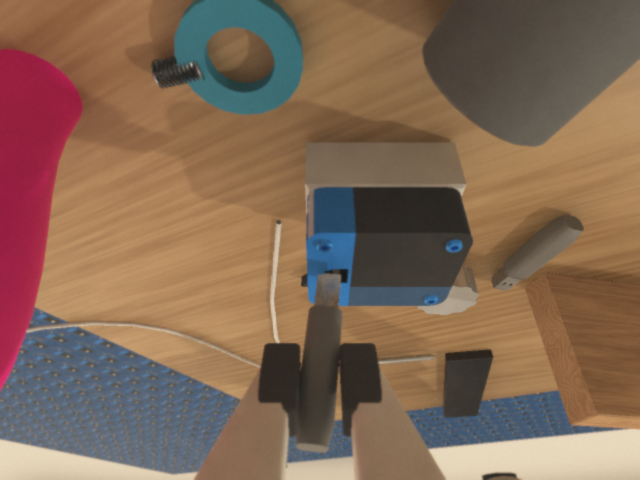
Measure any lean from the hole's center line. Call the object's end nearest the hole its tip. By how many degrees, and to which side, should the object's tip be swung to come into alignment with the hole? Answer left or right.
6 degrees, left

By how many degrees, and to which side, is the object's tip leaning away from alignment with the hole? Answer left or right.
6 degrees, right

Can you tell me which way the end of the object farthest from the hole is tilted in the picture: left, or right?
Left

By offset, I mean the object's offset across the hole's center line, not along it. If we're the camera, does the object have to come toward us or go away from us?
away from us

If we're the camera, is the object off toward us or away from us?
toward us

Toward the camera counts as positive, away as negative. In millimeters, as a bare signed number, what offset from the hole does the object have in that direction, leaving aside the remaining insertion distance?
2.8

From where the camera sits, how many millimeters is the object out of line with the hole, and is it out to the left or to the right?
2.3 mm, to the left

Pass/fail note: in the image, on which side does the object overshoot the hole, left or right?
Left
